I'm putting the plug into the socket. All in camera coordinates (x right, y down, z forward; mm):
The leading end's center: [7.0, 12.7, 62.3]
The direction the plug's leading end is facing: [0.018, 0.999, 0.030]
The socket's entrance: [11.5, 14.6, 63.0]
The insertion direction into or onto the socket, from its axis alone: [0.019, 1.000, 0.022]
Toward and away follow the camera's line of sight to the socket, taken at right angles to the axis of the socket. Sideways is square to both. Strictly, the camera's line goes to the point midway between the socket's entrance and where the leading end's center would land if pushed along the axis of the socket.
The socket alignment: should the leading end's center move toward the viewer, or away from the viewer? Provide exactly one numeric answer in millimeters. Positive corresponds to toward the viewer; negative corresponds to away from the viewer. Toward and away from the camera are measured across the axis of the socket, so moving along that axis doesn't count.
-1.3
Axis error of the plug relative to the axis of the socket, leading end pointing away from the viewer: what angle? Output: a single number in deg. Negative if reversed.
0
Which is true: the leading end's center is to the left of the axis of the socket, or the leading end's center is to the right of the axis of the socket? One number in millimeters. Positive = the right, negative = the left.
-4.4
